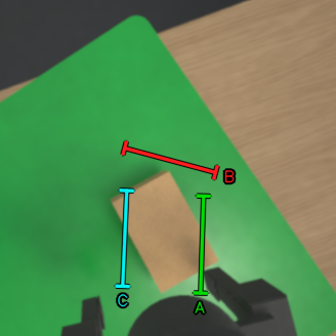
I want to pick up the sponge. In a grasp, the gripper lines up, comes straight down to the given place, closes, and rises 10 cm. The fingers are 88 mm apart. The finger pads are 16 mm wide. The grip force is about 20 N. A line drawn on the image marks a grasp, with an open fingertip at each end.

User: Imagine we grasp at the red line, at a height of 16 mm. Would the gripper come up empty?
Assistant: Yes
